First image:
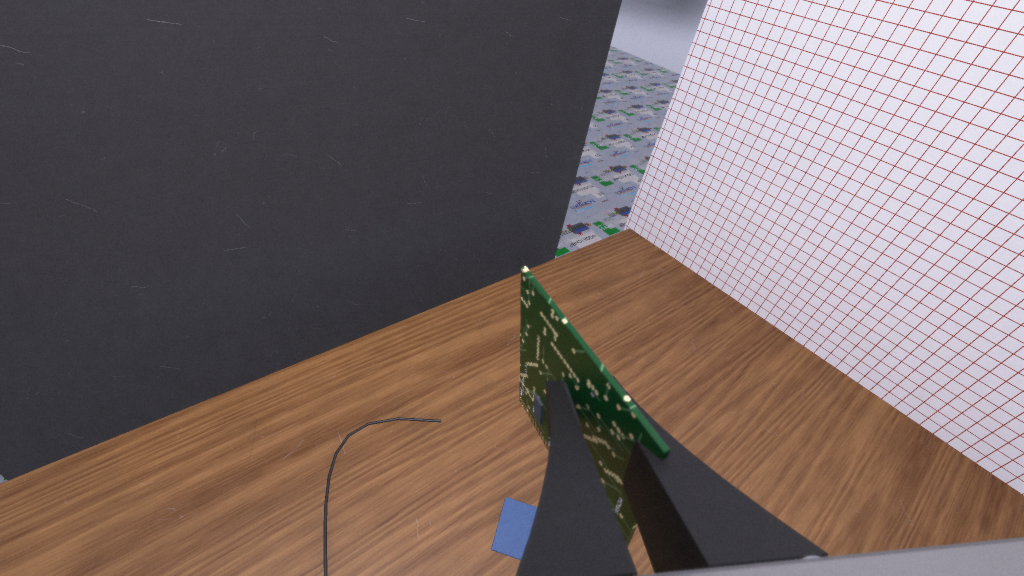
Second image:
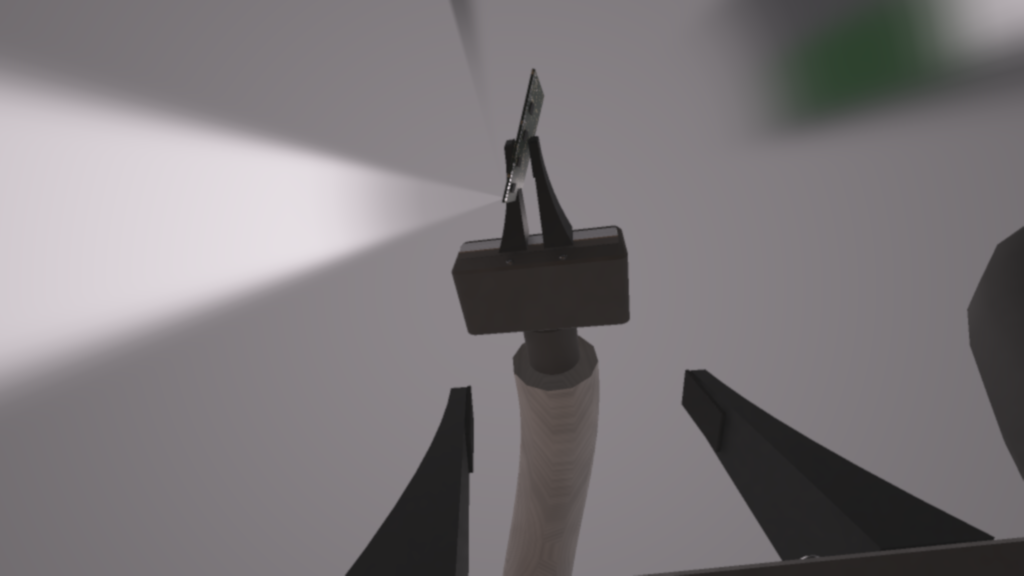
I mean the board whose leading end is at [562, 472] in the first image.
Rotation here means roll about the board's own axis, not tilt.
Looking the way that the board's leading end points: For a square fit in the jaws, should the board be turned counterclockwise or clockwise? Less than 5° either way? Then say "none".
Clockwise
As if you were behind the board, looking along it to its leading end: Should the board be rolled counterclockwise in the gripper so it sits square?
No
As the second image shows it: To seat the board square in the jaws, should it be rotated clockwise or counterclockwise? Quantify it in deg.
Counterclockwise, 20°
